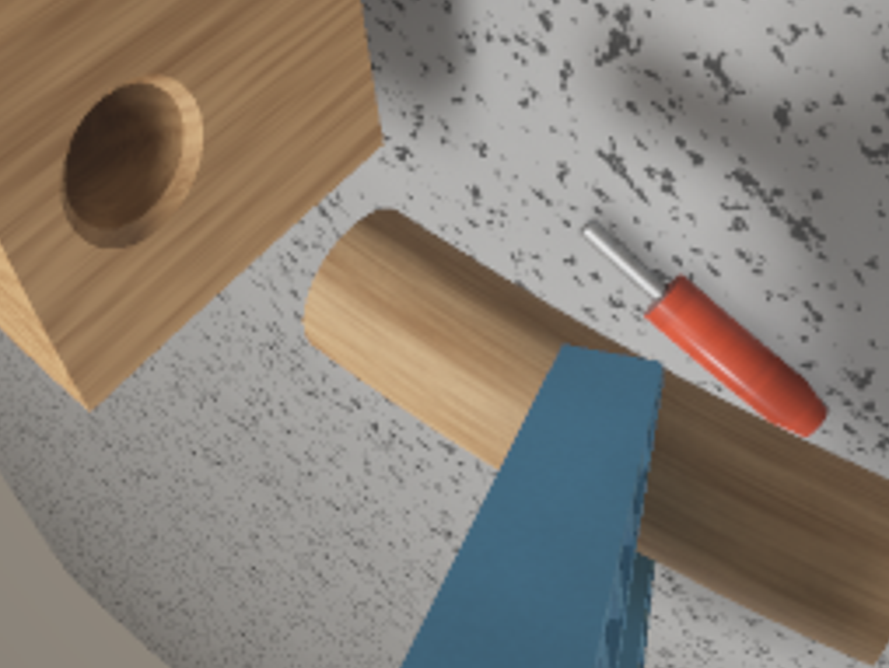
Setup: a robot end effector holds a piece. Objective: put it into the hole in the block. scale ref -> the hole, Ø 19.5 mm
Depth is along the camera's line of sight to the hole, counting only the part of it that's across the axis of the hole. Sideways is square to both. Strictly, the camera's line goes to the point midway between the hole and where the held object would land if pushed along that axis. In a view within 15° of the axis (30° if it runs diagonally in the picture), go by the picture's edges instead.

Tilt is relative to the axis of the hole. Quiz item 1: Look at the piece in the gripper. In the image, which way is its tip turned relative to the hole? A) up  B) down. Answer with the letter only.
A

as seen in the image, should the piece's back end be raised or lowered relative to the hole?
it should be raised.

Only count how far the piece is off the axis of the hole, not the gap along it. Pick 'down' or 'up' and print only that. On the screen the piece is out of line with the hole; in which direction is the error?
up

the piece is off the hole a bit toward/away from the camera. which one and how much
away, 6 mm

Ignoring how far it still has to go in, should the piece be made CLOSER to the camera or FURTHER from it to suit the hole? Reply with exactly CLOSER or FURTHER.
CLOSER

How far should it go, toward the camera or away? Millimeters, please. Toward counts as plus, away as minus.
+6 mm

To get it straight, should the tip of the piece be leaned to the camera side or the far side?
Lean it 5° to the far side.

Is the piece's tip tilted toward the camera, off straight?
Yes.

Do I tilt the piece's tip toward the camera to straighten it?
No.
